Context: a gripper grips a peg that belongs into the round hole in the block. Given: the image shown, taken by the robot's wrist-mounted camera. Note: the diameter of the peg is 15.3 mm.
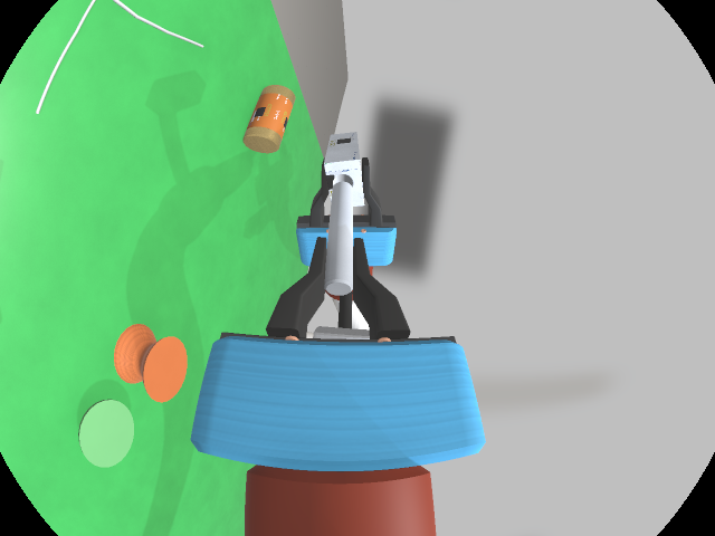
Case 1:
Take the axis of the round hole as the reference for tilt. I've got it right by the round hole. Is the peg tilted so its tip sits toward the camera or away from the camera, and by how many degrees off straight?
Tip toward the camera, 7°
